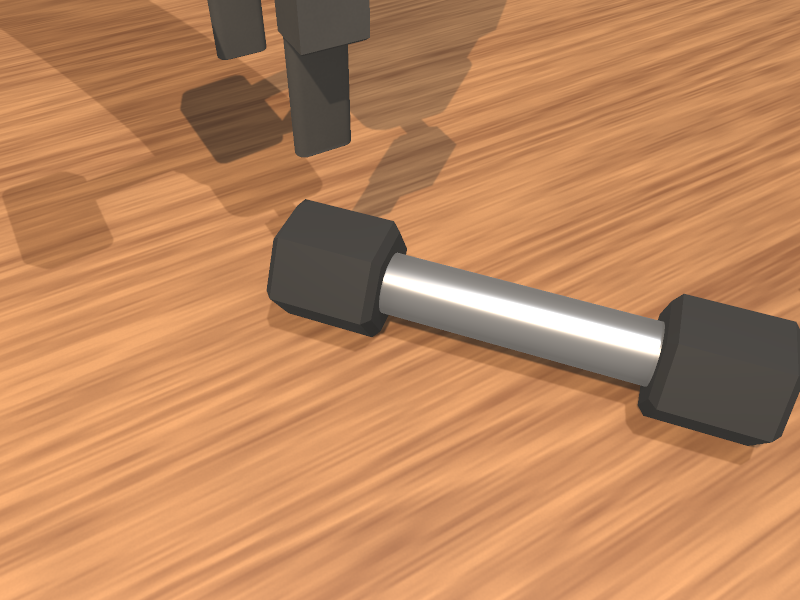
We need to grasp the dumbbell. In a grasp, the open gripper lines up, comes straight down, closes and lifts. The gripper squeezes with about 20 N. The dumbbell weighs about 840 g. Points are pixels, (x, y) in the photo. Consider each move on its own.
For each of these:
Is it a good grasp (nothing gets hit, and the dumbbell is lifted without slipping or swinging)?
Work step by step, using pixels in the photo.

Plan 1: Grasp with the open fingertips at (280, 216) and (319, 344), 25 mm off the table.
Way in: clear.
The fingers overlap it by 17 mm from their tips.
They meet a corner or a slope.
That's too steep for friction to hold.
Answer: No.

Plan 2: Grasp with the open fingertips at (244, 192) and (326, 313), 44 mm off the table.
Way in: clear.
Between the pads: nothing. They close 3 mm short of it.
Answer: No.

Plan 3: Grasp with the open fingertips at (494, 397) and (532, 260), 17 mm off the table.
Way in: clear.
The fingers overlap it by 15 mm from their tips.
Width at the pads: 24 mm
Once gripped, the pads press on it head-on.
Weight: about 840 g
Center of mass: (516, 317), 1 mm horizontally from the middle of where it's gripped
The pads can hold that.
Answer: Yes.

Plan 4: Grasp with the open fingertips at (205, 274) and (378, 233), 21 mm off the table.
Way in: a finger hits the dumbbell at (390, 230).
Answer: No.

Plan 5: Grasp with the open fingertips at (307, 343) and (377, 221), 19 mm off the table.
Way in: clear.
The fingers overlap it by 22 mm from their tips.
Width at the pads: 47 mm
Once gripped, the pads press on it head-on.
Weight: about 840 g
Center of mass: (516, 317), 68 mm horizontally from the middle of where it's gripped
That's more twist than the pads can resist.
Answer: No.

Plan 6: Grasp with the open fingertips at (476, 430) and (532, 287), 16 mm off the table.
Way in: clear.
The fingers overlap it by 16 mm from their tips.
Width at the pads: 23 mm
Once gripped, the pads press on it head-on.
Weight: about 840 g
Center of mass: (516, 317), 1 mm horizontally from the middle of where it's gripped
The pads can hold that.
Answer: Yes.

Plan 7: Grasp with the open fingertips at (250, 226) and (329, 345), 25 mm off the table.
Way in: clear.
The fingers overlap it by 16 mm from their tips.
They meet a corner or a slope.
That's too steep for friction to hold.
Answer: No.

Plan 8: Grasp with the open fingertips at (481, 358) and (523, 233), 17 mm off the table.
Way in: clear.
The fingers overlap it by 15 mm from their tips.
Width at the pads: 23 mm
Once gripped, the pads press on it head-on.
Weight: about 840 g
Center of mass: (516, 317), 8 mm horizontally from the middle of where it's gripped
The pads can hold that.
Answer: Yes.
